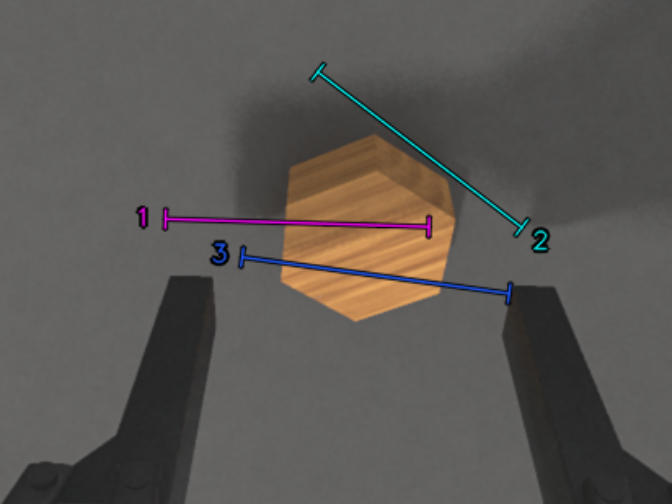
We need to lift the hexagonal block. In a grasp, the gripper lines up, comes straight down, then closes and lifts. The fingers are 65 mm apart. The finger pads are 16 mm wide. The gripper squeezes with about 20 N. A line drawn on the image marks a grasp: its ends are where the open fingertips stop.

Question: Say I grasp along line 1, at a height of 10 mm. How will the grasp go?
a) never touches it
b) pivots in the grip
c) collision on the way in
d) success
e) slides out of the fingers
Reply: c
